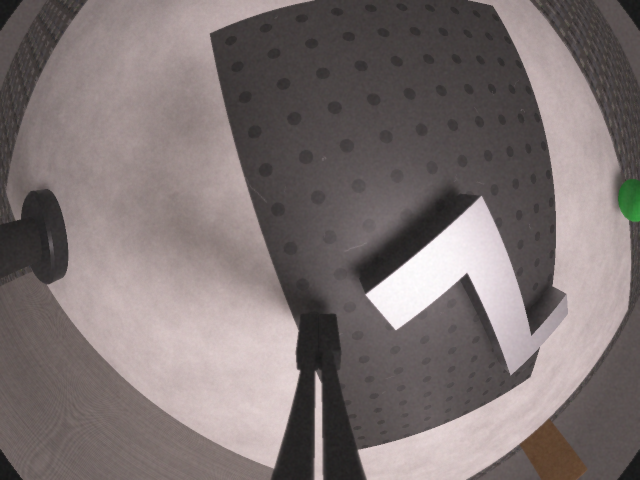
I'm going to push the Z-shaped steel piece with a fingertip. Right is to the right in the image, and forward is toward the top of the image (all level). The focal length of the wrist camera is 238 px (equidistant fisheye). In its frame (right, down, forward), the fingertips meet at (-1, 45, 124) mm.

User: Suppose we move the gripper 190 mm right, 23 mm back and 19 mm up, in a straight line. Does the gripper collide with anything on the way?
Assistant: Yes.
